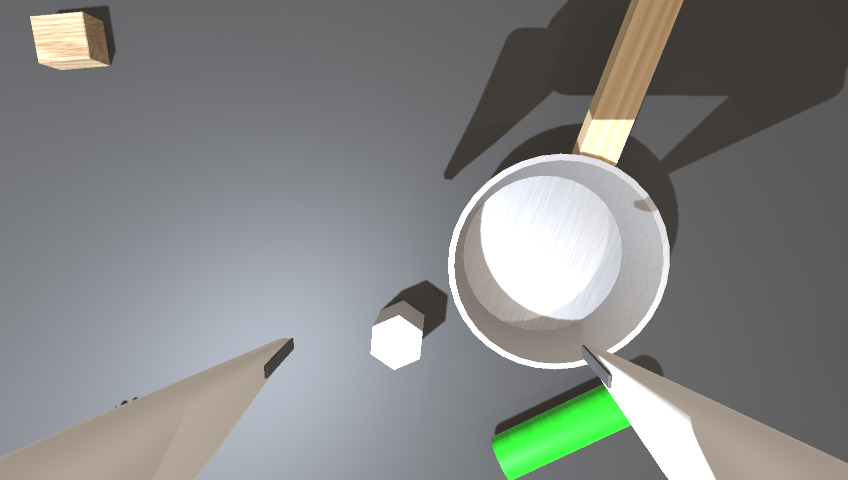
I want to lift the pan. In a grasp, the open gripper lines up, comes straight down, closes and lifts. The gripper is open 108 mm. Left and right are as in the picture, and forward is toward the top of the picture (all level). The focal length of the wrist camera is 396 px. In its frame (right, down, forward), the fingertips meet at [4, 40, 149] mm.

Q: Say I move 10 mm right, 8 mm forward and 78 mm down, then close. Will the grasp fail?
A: Yes.

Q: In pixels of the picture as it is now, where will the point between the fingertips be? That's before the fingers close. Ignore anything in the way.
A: [454, 279]

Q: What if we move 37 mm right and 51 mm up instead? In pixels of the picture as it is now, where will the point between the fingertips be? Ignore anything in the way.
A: [583, 431]

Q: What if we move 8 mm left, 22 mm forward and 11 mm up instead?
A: [411, 298]

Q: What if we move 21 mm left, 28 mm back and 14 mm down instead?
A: [386, 395]

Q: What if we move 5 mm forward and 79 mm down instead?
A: [436, 283]

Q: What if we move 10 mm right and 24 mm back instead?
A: [462, 406]

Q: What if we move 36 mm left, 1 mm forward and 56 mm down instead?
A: [368, 300]

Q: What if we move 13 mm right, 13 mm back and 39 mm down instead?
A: [463, 340]

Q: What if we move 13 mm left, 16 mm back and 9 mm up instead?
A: [400, 397]
